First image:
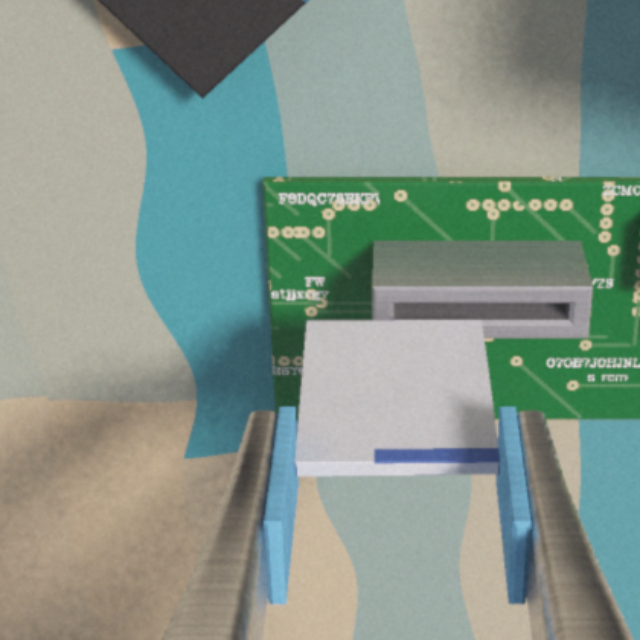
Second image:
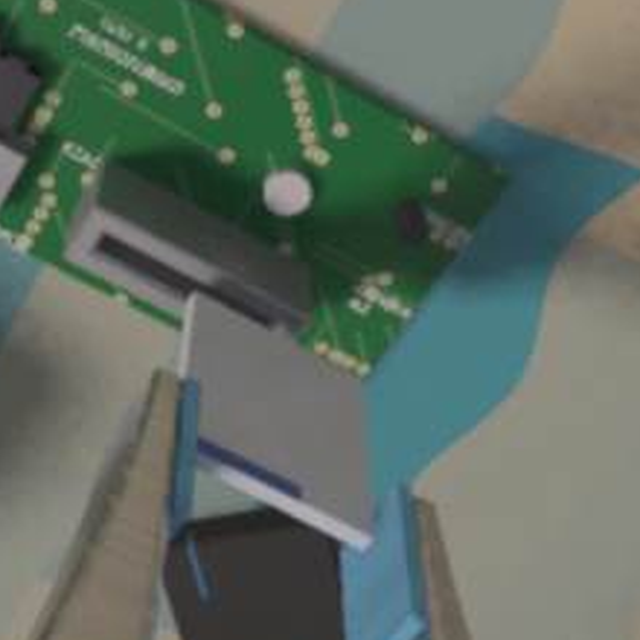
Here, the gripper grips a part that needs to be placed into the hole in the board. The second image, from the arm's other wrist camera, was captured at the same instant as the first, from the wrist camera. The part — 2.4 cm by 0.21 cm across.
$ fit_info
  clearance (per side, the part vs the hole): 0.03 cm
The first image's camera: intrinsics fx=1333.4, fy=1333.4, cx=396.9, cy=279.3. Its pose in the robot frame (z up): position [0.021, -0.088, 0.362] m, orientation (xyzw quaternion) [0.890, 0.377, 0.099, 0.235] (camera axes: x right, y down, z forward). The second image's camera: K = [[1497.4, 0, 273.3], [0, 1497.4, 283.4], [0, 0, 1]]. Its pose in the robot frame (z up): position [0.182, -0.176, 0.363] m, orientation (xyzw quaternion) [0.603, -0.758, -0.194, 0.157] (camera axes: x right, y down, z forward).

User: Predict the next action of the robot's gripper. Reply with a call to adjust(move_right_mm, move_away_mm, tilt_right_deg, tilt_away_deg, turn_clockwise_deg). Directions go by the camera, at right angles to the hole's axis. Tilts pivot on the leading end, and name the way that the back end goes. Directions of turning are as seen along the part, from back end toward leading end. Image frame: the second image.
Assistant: adjust(-11.0, -5.4, 1, 0, 0)
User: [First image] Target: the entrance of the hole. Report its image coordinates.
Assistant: (481, 314)
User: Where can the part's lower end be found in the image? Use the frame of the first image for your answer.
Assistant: (394, 326)
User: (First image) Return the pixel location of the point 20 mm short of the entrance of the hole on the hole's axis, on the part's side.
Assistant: (490, 395)
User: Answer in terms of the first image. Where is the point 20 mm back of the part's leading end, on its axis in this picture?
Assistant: (396, 410)
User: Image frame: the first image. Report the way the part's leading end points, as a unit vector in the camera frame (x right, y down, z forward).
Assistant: [-0.02, -0.49, 0.87]
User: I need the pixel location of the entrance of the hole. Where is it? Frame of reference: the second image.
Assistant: (188, 289)
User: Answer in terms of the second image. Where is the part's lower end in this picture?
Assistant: (275, 340)
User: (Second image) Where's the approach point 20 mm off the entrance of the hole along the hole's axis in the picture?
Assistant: (180, 377)
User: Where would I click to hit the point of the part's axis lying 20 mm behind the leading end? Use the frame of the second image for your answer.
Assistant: (274, 432)
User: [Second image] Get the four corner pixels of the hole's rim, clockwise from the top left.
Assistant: (104, 235), (279, 326), (268, 341), (94, 251)
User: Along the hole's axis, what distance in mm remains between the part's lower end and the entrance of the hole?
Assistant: 2.4 mm
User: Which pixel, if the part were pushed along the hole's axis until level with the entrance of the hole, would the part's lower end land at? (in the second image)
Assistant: (275, 330)
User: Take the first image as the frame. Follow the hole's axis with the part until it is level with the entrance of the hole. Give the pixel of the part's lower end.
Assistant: (394, 316)
